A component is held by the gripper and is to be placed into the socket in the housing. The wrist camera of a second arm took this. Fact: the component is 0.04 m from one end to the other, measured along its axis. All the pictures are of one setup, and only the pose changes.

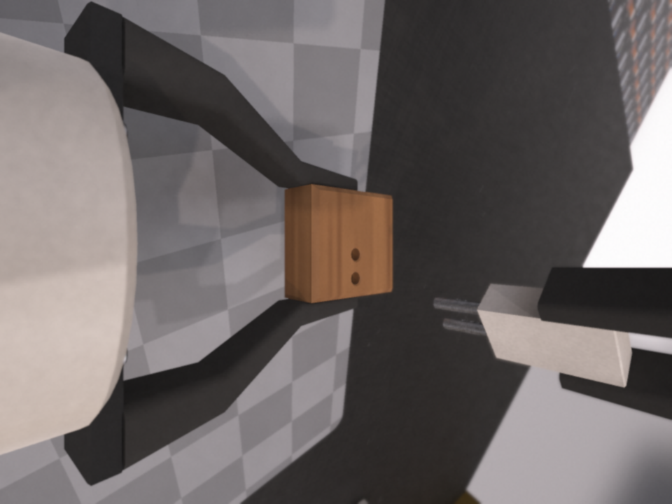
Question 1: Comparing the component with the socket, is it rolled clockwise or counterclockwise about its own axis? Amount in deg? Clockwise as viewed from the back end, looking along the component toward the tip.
Counterclockwise, 38°
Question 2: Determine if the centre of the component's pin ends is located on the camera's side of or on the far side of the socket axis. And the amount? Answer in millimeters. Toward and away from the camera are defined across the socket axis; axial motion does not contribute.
Far side, 5.0 mm

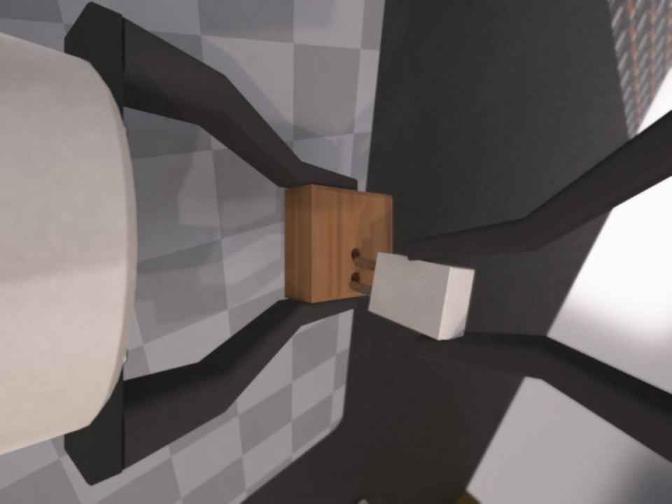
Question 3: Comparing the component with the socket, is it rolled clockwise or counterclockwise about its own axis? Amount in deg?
Clockwise, 6°
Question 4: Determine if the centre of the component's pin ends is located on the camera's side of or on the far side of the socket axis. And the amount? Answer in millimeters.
Camera's side, 1.9 mm

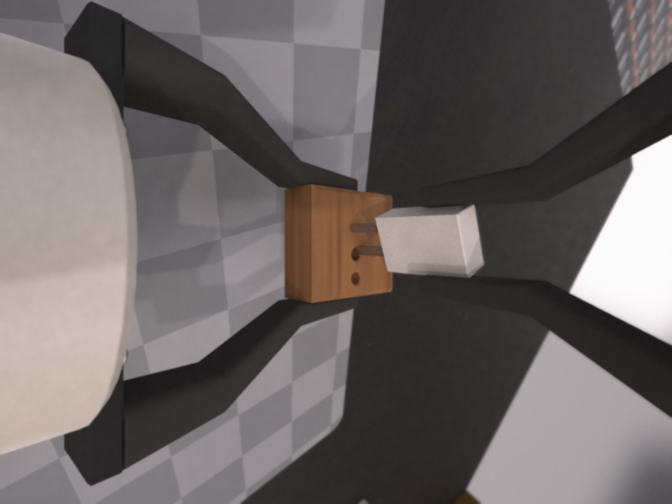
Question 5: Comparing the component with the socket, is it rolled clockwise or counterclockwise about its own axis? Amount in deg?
Counterclockwise, 21°
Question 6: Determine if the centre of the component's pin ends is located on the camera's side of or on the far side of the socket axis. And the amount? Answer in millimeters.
Camera's side, 0.8 mm

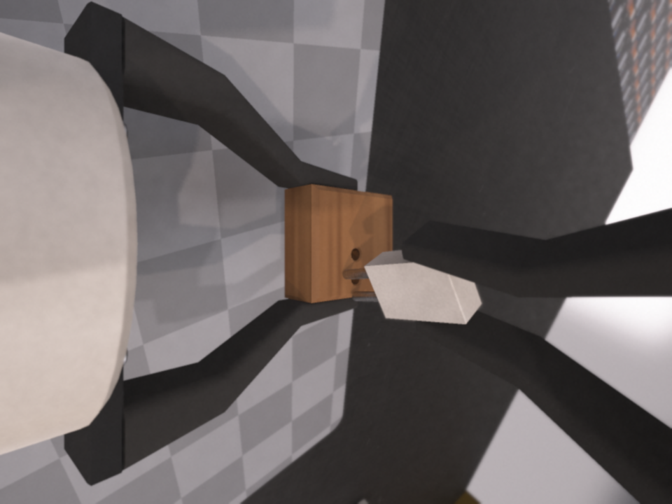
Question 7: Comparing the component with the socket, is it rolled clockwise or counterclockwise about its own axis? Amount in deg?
Counterclockwise, 25°
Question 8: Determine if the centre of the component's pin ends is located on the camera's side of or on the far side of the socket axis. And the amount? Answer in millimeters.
Camera's side, 3.1 mm

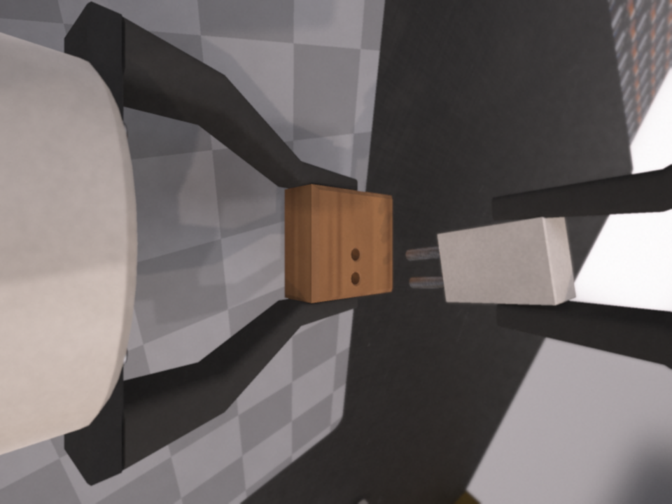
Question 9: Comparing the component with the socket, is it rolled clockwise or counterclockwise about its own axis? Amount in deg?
Counterclockwise, 4°
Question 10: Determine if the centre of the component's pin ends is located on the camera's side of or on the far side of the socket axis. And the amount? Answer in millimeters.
Far side, 0.3 mm

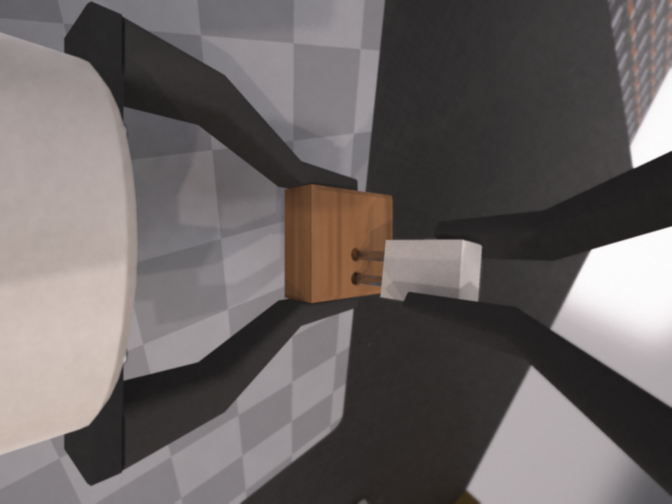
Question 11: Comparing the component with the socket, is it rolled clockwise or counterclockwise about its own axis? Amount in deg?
Clockwise, 8°
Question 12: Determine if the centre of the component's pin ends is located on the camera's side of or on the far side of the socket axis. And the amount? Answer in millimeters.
Far side, 1.7 mm

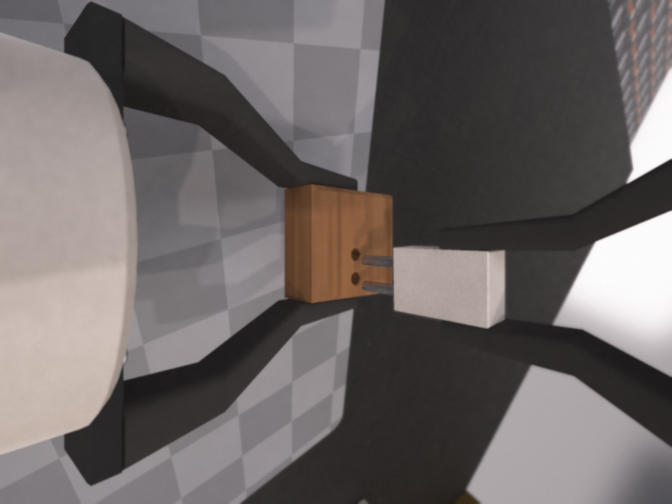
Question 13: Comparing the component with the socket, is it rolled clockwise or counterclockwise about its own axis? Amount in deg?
Counterclockwise, 3°
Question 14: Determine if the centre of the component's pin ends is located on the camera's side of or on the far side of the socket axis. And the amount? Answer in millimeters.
Camera's side, 4.6 mm

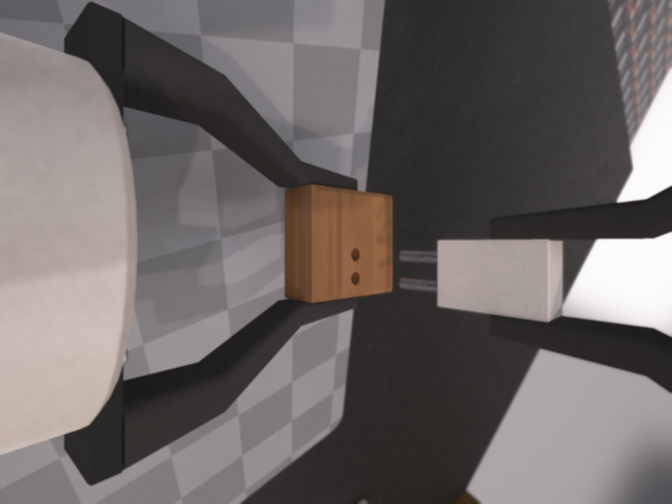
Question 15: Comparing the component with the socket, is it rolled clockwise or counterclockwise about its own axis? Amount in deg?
0°
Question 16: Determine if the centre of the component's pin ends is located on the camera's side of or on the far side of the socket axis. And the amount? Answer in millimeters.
0.0 mm
